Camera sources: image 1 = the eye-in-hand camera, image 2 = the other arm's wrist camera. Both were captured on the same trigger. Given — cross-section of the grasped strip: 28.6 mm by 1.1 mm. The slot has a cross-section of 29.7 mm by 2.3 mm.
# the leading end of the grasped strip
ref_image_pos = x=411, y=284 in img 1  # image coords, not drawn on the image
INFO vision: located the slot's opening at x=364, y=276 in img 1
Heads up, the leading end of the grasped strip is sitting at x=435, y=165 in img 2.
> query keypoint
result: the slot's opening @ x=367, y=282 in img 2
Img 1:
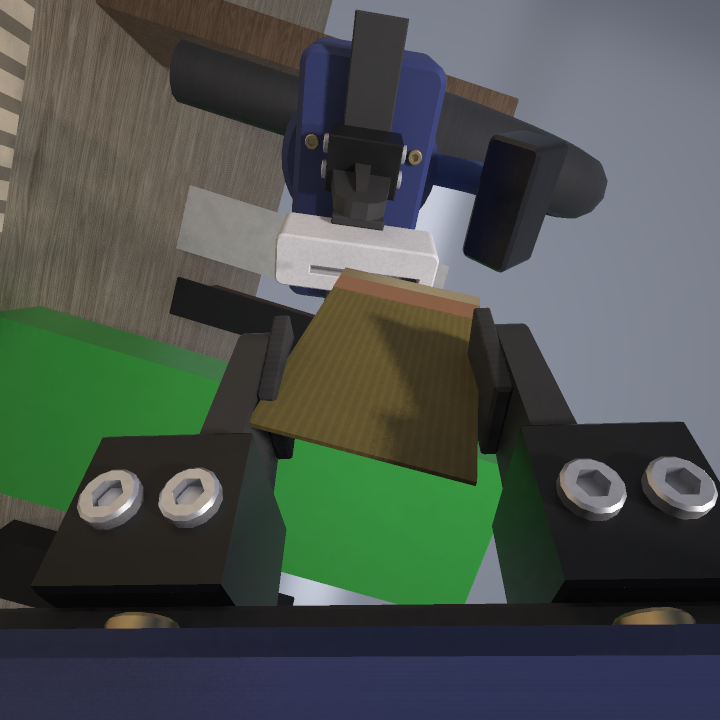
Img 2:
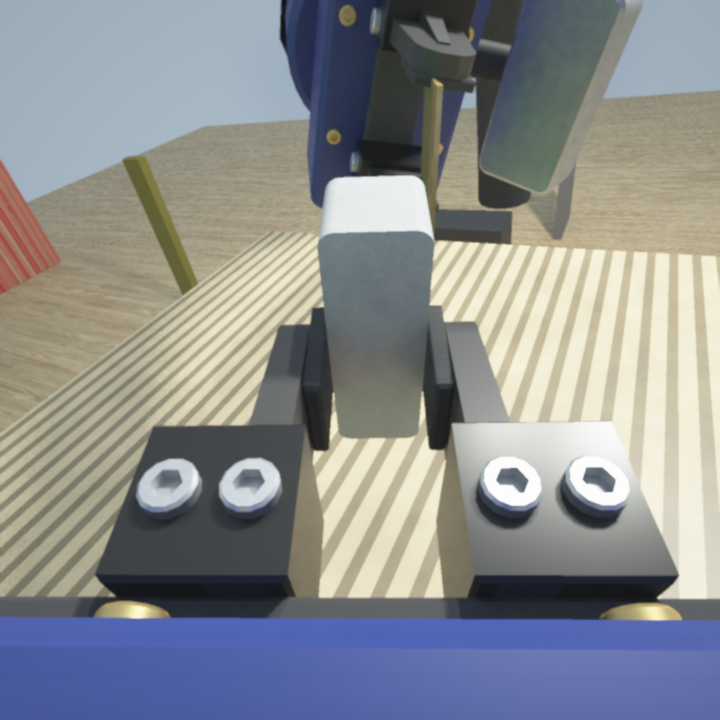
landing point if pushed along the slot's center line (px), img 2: x=452, y=239
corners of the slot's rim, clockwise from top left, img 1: x=310, y=265, x=418, y=280, x=417, y=287, x=309, y=273
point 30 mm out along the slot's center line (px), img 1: x=362, y=339
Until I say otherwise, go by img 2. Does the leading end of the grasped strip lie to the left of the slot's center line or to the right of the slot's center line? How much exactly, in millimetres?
14.9 mm right
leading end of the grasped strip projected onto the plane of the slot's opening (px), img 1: x=403, y=232
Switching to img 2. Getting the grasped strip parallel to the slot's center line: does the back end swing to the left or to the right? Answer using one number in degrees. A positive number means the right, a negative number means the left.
-1
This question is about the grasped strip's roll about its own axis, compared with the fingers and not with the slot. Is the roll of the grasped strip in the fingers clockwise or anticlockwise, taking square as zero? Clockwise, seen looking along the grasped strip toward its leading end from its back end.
clockwise
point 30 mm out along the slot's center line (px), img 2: x=368, y=201
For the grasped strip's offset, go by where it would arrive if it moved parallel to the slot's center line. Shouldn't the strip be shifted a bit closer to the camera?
No
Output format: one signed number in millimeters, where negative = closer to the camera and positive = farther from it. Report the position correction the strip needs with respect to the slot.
6.4
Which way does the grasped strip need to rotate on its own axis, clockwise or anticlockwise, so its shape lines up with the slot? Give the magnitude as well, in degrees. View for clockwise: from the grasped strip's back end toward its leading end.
0 deg
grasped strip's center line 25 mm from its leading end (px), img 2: x=428, y=144
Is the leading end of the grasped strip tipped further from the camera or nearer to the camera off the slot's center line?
nearer
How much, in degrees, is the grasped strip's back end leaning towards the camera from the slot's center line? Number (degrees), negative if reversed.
-12
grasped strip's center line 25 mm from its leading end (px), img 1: x=392, y=344
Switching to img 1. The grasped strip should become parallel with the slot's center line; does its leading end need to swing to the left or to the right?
left
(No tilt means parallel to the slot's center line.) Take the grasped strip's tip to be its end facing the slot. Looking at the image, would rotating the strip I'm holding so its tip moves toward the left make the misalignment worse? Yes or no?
No
